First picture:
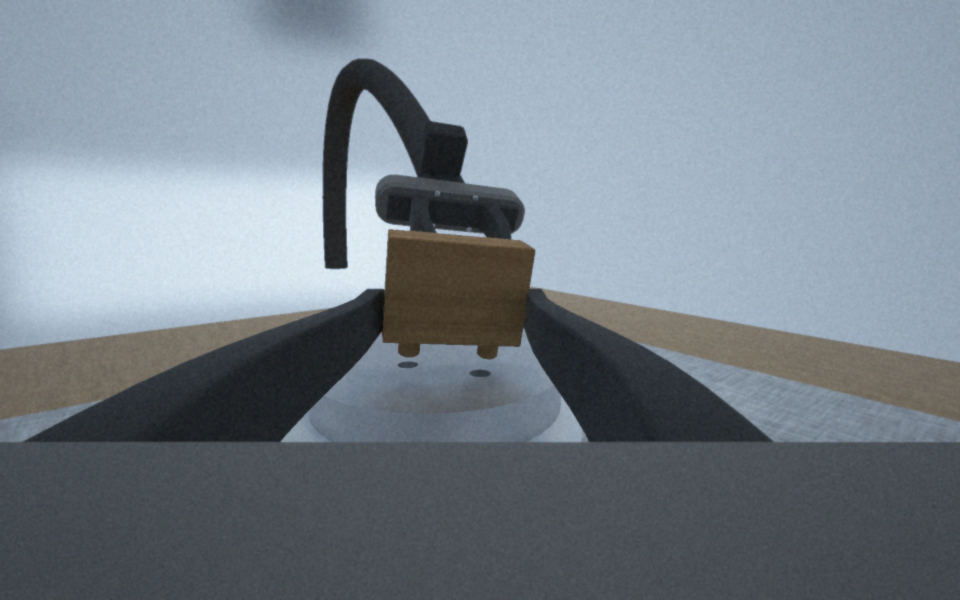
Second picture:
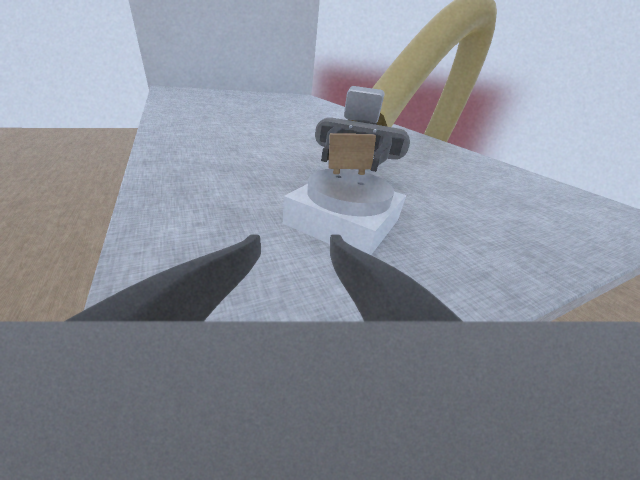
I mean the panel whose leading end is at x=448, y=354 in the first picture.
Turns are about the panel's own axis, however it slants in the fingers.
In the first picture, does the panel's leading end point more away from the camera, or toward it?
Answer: away
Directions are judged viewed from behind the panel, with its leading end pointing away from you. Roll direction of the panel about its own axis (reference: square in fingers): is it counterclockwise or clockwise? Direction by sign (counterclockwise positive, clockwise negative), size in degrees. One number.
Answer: 12
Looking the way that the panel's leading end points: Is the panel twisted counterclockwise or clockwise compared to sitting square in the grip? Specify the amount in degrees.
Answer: counterclockwise, 12 deg
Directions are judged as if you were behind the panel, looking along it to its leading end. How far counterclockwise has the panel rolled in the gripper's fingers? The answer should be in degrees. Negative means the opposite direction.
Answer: 12
